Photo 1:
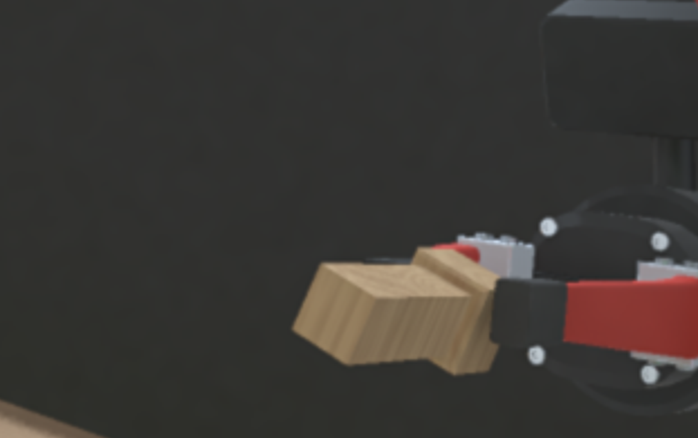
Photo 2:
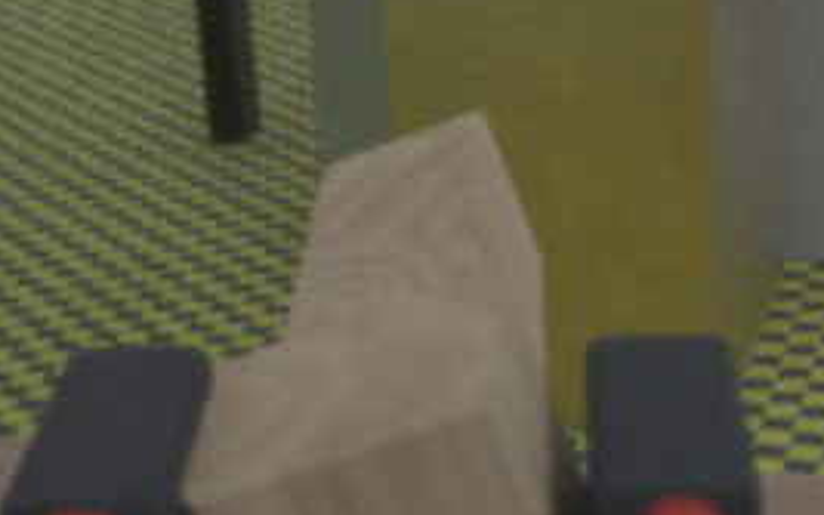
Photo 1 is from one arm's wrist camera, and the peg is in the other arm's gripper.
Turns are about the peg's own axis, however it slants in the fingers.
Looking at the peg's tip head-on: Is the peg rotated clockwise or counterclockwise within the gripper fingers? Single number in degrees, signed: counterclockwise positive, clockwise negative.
-19.6
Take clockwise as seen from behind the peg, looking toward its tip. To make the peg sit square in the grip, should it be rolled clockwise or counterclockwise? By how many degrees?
Clockwise, 19.6 degrees
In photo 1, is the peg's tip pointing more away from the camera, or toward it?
Toward
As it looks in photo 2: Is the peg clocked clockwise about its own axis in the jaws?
No
